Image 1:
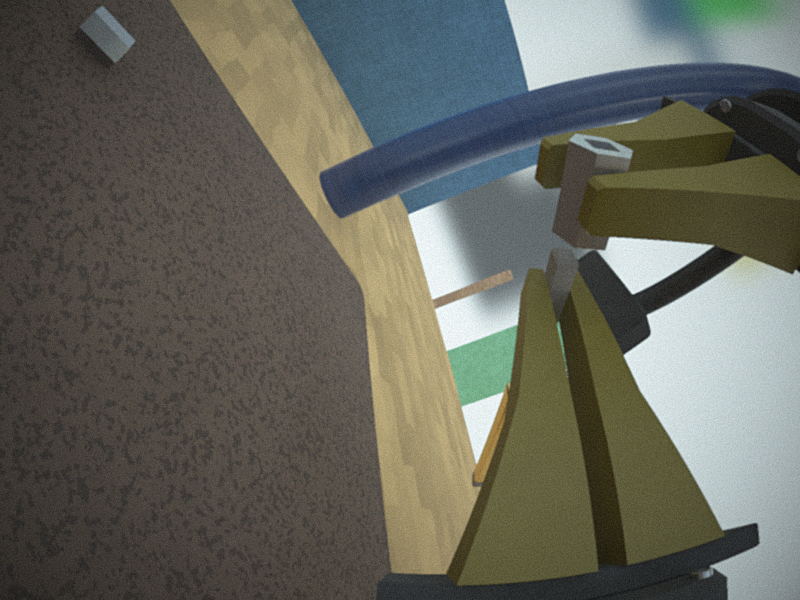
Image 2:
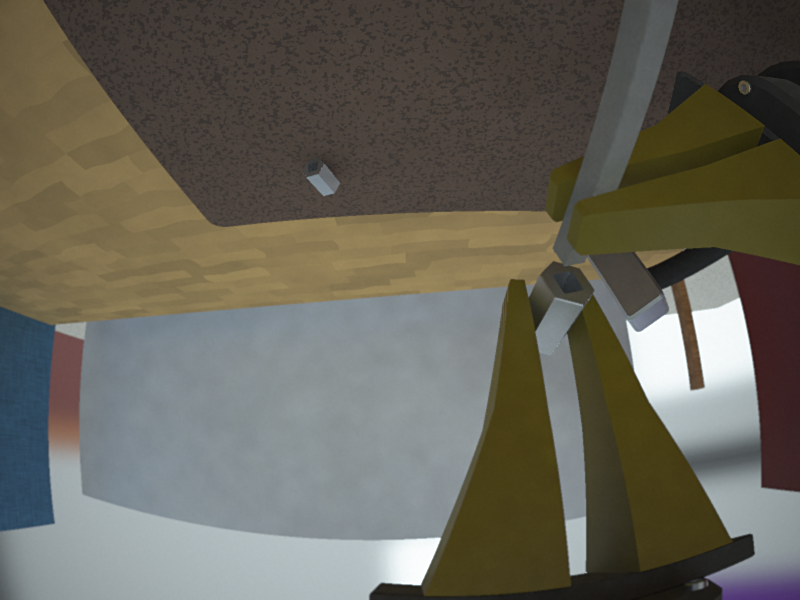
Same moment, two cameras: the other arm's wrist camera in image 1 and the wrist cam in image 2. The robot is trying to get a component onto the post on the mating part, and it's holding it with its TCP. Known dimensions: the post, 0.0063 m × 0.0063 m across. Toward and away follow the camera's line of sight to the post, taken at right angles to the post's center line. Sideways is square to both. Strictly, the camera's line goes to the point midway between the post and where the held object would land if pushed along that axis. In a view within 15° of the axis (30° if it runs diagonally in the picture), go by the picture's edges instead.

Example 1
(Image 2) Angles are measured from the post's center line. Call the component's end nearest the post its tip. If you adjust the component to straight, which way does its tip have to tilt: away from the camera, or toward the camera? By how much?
Toward the camera, 3 degrees
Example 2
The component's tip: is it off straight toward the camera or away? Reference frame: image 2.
Away, by 3°.
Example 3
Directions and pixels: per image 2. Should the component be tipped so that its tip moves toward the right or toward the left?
Its tip should move toward the left.
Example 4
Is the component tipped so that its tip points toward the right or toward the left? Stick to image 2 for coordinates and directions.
Its tip points toward the right.
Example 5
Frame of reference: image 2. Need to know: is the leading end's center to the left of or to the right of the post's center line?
right
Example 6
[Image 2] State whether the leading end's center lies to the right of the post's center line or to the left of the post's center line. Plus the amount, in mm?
2.7 mm right
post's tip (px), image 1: (565, 253)
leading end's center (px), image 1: (581, 234)
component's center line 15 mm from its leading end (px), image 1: (595, 178)
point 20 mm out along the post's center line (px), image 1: (584, 185)
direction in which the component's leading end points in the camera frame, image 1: [0.02, 0.76, 0.65]
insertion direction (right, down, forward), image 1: [0.03, 0.71, 0.70]
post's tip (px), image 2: (567, 257)
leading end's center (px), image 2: (568, 282)
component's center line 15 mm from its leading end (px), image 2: (548, 317)
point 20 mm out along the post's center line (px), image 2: (544, 308)
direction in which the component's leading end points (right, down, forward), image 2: [0.06, -0.63, -0.77]
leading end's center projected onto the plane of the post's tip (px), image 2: (578, 260)
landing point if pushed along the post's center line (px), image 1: (573, 259)
